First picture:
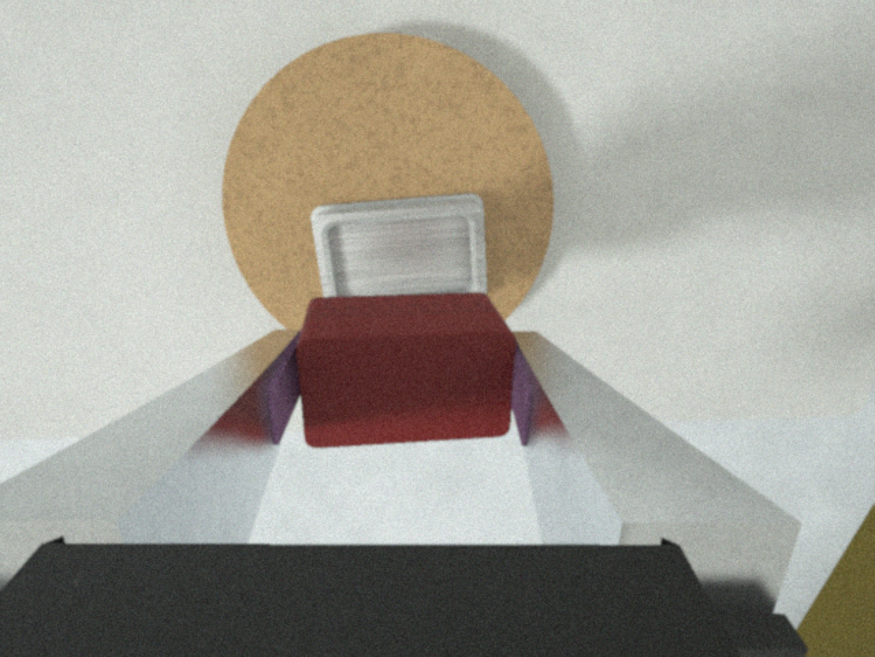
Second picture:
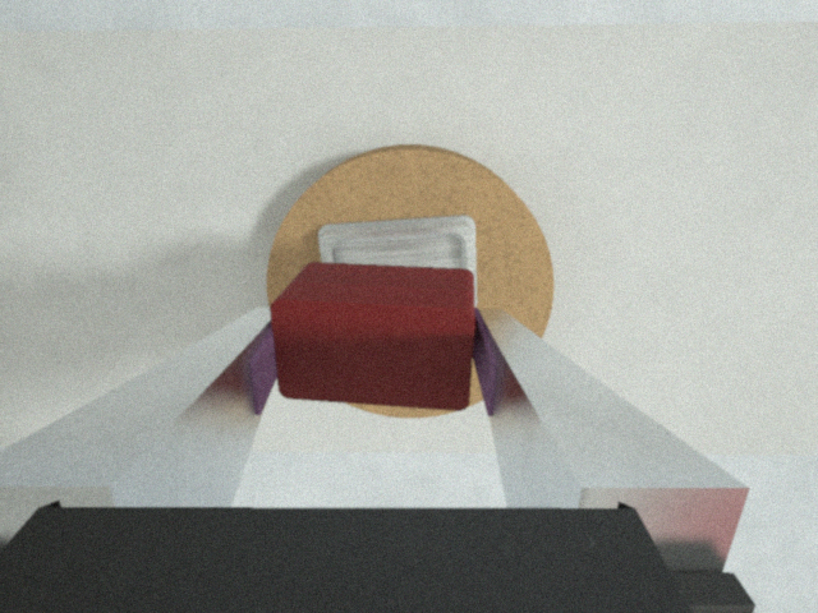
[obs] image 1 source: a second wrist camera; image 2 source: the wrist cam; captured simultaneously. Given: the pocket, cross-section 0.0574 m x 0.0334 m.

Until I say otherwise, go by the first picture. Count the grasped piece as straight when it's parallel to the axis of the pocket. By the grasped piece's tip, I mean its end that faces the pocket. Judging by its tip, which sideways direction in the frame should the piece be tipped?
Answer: Right
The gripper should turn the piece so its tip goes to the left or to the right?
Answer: So the tip goes to the right.
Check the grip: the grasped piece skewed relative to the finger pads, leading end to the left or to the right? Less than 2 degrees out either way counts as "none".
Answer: Left
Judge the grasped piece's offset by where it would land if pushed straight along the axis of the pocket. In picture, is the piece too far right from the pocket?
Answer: Yes
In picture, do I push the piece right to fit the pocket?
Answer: No
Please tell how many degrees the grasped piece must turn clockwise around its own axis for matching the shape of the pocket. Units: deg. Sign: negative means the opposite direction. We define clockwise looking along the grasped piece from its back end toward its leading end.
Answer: -4.8
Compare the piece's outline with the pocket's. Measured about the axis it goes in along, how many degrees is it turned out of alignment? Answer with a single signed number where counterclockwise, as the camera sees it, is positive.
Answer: -4.8 degrees
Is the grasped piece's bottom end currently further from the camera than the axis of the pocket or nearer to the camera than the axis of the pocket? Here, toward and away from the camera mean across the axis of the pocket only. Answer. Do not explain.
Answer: Further
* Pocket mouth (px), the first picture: (401, 262)
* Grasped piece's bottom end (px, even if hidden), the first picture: (401, 342)
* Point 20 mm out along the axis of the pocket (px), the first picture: (400, 276)
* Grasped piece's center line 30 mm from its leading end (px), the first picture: (408, 385)
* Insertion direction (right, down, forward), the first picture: [-0.04, -0.38, 0.93]
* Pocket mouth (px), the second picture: (398, 277)
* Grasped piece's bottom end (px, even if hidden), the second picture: (388, 309)
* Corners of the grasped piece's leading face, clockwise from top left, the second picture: (305, 262), (473, 269), (468, 355), (311, 345)
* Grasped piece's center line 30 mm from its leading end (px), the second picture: (373, 351)
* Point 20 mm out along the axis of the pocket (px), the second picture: (396, 293)
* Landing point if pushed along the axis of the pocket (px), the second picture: (396, 256)
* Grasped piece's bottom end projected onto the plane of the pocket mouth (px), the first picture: (404, 284)
